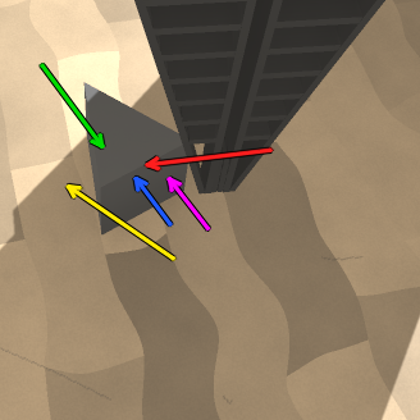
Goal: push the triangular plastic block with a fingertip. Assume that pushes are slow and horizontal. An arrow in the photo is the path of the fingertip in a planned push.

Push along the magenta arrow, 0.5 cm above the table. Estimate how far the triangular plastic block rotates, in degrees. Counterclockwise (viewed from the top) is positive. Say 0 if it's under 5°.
25
